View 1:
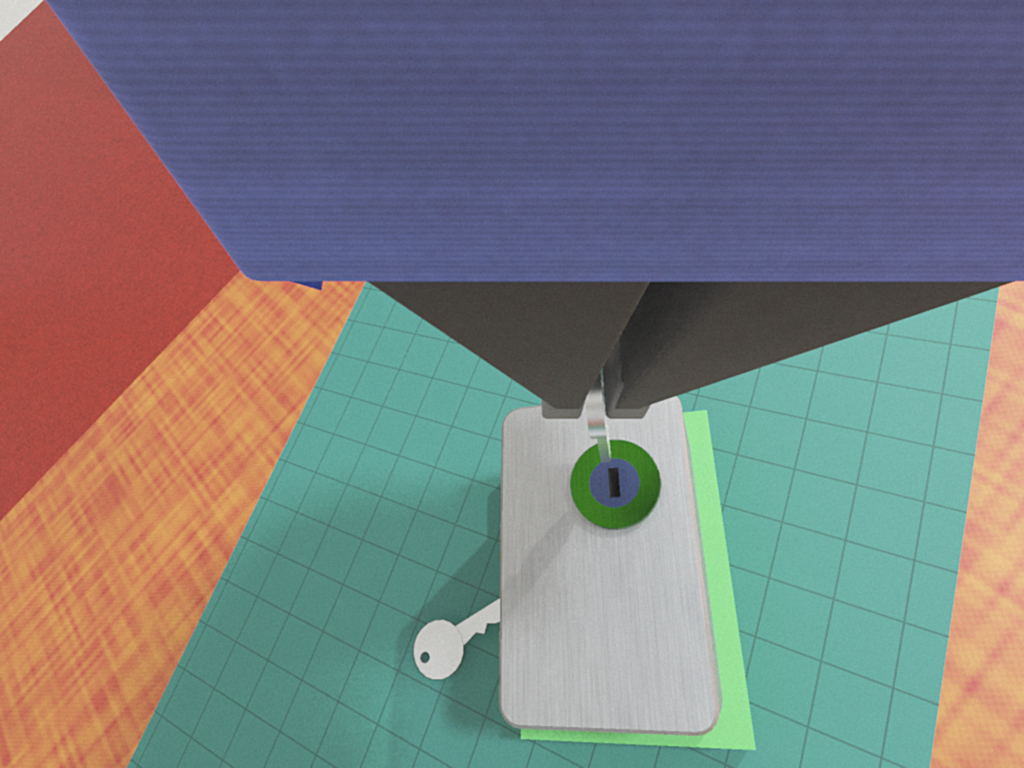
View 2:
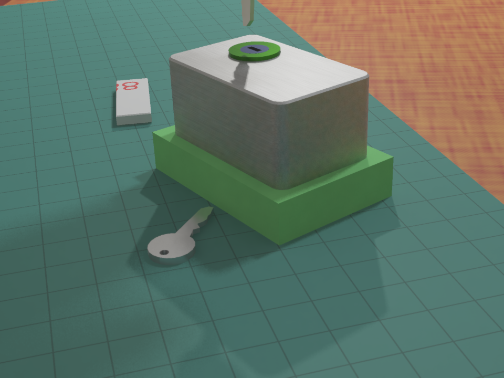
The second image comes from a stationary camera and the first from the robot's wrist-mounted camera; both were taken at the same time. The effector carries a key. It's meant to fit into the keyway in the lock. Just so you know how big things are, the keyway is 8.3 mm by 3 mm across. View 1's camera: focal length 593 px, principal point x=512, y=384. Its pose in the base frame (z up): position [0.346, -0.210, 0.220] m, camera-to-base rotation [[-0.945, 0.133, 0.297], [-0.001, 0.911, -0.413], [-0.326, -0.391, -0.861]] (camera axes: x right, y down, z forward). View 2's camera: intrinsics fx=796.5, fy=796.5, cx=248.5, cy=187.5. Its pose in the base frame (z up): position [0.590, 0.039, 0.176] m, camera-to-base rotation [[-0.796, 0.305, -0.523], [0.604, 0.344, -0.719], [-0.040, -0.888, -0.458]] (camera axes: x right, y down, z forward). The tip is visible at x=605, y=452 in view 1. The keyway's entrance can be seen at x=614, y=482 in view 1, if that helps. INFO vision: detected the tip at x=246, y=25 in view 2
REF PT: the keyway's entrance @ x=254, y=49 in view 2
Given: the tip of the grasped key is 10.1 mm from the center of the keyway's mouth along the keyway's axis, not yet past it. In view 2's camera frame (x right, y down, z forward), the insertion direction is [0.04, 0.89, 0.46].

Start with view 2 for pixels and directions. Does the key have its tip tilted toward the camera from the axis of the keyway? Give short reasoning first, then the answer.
If it were straight, the key would be seen about 74° from end-on
It's seen about 81° from end-on
Its tail end leans 81 - 74 = 7° away from the camera, so its tip points toward the camera
So: Yes
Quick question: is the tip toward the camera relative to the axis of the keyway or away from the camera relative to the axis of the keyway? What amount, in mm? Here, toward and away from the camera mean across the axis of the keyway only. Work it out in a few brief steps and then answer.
View 2: tip at x=246, y=25, keyway at x=254, y=49
View 1: tip at x=605, y=452, keyway at x=614, y=482
Let g be the gap along the axis, d the offset away from view 2's camera, and s the offset to the right in view 2
s ≈ -3.3 mm
In view 2 it looks 10.9 mm out along the axis: 0.95 g + 0.3 d = 10.9
In view 1 it looks 2.9 mm across the axis (right is positive): 0.92 d + 0.38 s = 2.9
Solving: g = 10.0 mm, d = 4.5 mm
So: 4.5 mm away
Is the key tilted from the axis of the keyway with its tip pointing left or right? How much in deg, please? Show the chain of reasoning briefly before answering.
Tip at x=246, y=25
10 mm back along its center line: x=247, y=4
If it were straight, that would be at x=245, y=4
The difference has a component of 1.6 px right
At about 2.14 px/mm, that's 1.6 / 2.14 = 0.7 mm
Its tail end leans asin(0.7 / 10) = 4° that way, so its tip points left
So: 4° left
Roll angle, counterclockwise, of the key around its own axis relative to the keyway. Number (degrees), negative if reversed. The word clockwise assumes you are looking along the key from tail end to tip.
0
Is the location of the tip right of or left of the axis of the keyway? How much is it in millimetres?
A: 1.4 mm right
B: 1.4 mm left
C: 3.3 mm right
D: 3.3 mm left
D
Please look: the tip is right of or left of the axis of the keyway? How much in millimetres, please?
3.3 mm left
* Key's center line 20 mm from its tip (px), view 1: x=600, y=422
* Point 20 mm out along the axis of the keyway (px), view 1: x=599, y=462
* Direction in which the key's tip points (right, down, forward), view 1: [0.20, 0.45, 0.87]
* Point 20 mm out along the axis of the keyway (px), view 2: x=252, y=7
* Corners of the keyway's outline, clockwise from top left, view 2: x=246, y=47, x=251, y=46, x=262, y=50, x=257, y=51
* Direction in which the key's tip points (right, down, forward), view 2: [-0.04, 0.94, 0.35]
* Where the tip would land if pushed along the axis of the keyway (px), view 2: x=247, y=46
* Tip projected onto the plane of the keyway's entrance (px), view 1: x=612, y=462
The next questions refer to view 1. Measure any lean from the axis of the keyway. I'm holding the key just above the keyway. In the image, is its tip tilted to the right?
No
